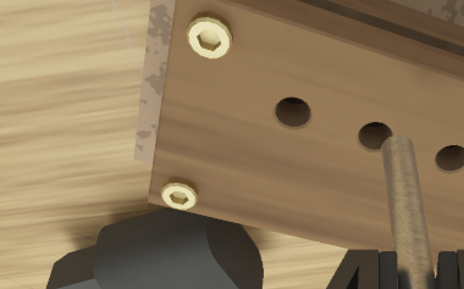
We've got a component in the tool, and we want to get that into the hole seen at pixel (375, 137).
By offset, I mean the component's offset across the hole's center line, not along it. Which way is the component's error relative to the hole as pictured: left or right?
Right

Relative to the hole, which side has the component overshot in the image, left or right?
Right

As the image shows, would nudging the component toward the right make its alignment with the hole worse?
Yes

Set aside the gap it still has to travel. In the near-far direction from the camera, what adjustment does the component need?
Move it farther from the camera.

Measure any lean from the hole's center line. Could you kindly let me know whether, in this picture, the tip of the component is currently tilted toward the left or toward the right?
The tip is tilted toward the left.

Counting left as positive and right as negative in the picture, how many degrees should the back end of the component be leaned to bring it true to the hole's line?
3°
